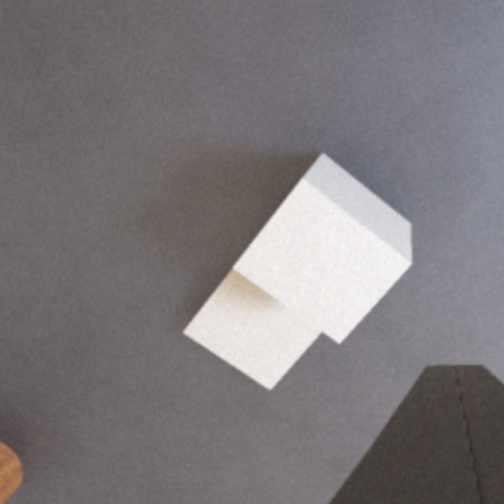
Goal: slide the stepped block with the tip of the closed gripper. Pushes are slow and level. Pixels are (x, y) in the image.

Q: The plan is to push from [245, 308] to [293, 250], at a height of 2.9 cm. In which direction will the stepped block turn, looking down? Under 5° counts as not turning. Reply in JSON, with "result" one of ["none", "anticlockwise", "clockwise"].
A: {"result": "clockwise"}

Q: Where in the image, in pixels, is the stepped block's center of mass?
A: [314, 260]

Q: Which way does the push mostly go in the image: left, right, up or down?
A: up
